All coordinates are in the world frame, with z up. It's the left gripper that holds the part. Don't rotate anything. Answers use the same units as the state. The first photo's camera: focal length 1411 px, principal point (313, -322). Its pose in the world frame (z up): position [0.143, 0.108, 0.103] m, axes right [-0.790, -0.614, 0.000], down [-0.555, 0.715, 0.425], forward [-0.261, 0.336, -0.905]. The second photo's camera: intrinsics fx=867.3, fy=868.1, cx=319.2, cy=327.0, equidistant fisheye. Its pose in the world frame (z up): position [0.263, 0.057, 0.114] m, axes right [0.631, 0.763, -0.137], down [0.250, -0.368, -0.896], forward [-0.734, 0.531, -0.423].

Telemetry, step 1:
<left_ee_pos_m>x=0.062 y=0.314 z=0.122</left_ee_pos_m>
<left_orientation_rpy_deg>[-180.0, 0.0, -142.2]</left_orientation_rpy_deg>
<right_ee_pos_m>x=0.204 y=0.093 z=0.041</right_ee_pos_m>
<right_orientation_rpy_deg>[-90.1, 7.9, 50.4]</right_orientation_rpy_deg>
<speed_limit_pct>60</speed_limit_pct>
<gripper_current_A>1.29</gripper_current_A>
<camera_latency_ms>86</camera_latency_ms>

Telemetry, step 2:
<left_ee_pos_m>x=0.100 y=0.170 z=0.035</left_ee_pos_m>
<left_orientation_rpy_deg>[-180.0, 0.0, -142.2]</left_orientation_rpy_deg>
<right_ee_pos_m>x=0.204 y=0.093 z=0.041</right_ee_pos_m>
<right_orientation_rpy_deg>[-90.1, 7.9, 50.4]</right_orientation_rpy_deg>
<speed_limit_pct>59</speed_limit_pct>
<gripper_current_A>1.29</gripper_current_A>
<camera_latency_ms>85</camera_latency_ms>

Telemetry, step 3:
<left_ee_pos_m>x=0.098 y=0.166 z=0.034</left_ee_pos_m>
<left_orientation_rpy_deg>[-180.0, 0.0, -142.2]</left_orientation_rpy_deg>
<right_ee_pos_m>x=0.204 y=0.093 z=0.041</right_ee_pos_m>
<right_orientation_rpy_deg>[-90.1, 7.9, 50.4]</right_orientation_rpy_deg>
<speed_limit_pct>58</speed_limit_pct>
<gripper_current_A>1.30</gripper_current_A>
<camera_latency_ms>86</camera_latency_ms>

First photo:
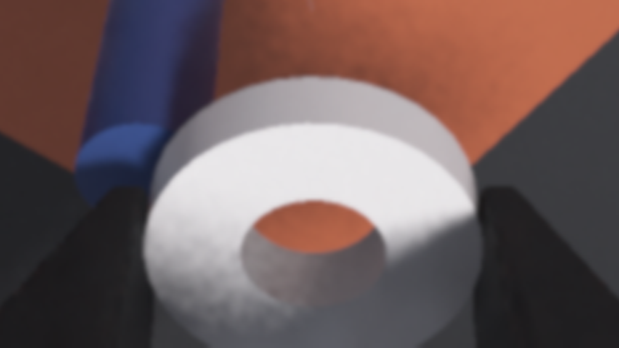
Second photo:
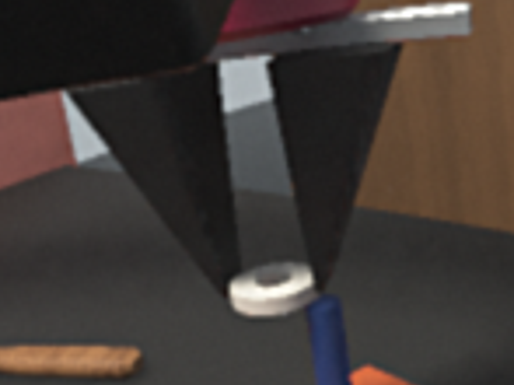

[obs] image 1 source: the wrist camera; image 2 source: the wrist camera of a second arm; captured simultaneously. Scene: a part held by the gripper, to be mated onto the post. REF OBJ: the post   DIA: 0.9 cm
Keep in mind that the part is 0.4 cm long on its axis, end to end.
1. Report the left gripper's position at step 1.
x=0.062 y=0.314 z=0.122
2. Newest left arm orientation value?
[-180.0, 0.0, -142.2]
